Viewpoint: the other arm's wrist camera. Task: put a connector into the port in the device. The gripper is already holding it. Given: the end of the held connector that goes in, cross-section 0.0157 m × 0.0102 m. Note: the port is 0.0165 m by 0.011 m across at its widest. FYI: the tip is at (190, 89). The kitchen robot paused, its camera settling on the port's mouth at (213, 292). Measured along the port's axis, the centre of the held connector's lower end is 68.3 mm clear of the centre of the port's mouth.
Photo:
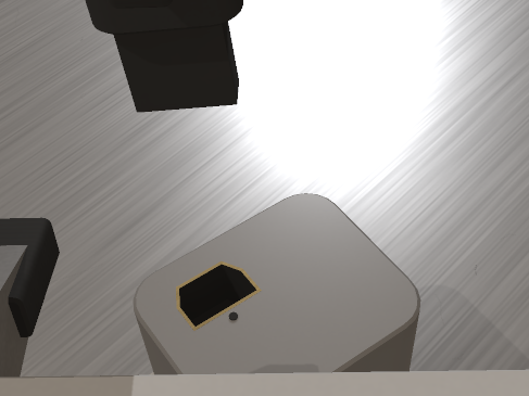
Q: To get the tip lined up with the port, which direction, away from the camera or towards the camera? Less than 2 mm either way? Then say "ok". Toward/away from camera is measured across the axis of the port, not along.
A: Away

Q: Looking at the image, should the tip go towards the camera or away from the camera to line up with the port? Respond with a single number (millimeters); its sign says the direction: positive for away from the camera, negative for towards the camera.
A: 7.7

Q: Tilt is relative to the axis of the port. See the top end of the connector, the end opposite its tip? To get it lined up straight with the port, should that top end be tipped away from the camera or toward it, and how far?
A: Toward the camera, 7 degrees.

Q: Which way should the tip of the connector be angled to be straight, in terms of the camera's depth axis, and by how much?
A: Away from the camera, 7°

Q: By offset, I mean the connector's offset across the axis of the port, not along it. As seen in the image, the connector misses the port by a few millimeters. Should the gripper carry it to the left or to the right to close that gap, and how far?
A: To the left, 2.0 mm

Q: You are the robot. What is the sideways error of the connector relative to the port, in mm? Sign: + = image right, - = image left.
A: +2.0 mm

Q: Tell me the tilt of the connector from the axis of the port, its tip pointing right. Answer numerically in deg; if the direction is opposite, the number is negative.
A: 4

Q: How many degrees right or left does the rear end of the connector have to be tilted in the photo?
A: 4° right.

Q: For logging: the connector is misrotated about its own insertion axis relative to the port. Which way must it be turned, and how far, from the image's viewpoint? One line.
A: counterclockwise 36 degrees

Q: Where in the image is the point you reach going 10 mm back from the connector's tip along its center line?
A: (177, 35)

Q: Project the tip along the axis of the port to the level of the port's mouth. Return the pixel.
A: (226, 318)

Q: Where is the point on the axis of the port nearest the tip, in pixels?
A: (172, 59)

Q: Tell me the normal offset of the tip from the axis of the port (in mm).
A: 8.0
